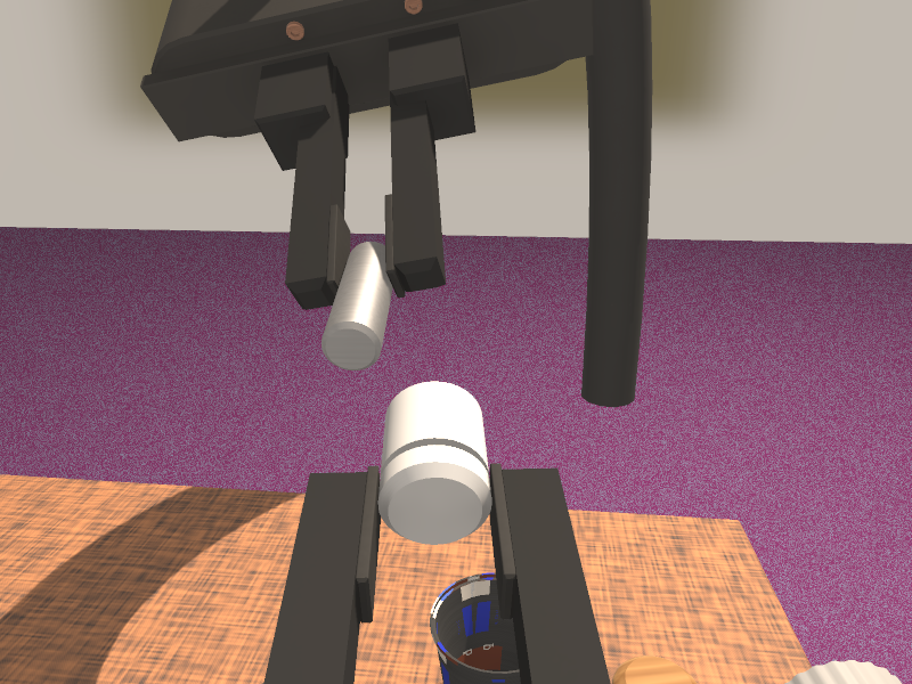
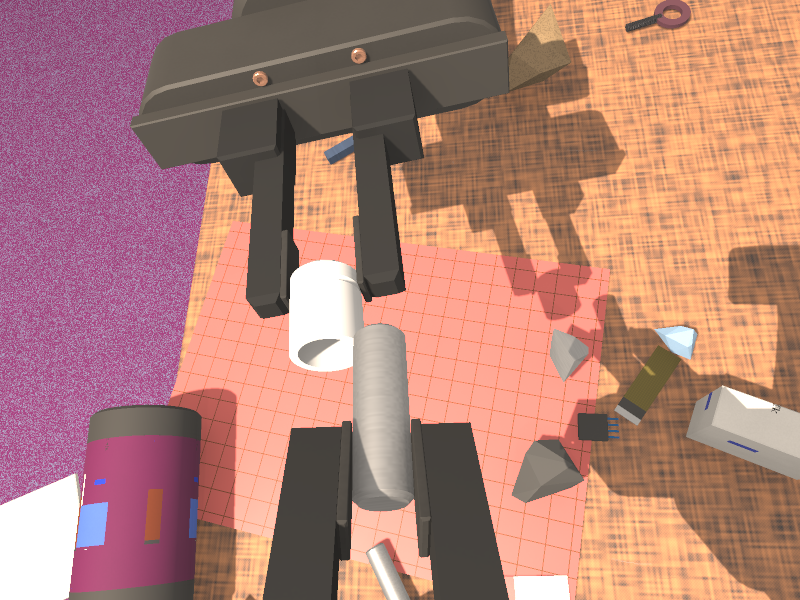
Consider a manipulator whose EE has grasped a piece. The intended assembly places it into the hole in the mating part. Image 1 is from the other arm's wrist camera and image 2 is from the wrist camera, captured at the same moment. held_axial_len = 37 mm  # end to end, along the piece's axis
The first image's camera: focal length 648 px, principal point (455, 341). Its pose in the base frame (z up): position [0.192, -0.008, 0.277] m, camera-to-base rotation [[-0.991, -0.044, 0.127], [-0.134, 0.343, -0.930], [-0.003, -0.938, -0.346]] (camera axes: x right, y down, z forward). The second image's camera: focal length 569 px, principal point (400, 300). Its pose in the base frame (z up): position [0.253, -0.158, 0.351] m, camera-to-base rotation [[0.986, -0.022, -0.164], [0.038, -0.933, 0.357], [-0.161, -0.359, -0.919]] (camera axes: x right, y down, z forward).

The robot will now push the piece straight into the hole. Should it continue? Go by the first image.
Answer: No. Swing the piece's back end 2 deg left and 2 deg to the far side, pivoting on its tip. Move the piece 1.7 cm right and 1.2 cm to the far side. Then guide it straight in.
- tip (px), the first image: (350, 349)
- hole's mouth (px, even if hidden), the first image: (434, 421)
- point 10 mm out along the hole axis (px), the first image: (433, 391)
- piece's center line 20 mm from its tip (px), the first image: (363, 297)
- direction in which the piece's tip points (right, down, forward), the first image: [-0.01, 0.56, -0.83]
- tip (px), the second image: (379, 334)
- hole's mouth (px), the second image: (327, 353)
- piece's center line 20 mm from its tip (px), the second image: (381, 418)
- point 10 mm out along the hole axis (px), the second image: (328, 390)
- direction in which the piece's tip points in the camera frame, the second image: [-0.04, -0.81, 0.58]
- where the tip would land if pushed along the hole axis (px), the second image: (377, 314)
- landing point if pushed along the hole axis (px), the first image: (347, 365)
